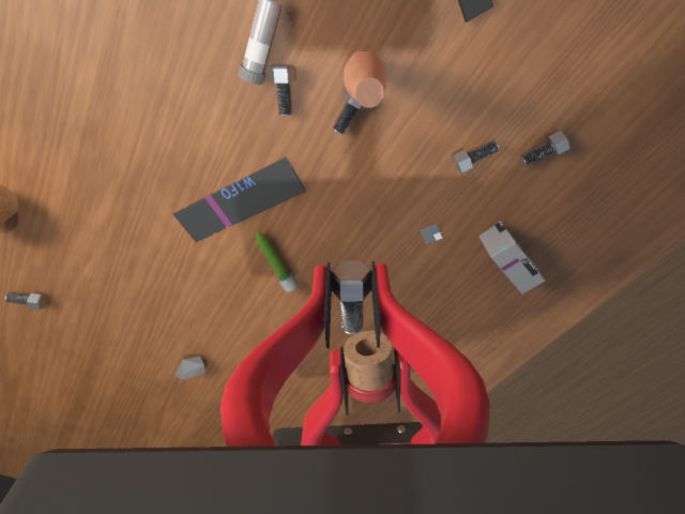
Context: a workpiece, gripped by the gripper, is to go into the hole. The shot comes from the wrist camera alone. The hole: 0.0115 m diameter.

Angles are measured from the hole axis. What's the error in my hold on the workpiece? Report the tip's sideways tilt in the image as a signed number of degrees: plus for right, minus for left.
-4°

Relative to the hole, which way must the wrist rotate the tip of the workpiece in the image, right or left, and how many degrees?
Right, 4 degrees

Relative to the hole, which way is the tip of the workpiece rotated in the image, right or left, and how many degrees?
Left, 4 degrees

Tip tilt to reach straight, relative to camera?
5° toward the camera.

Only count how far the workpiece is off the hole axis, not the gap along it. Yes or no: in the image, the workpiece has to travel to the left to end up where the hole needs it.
No

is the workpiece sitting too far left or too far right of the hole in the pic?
too far left

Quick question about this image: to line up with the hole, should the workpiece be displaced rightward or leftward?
It should be displaced rightward.
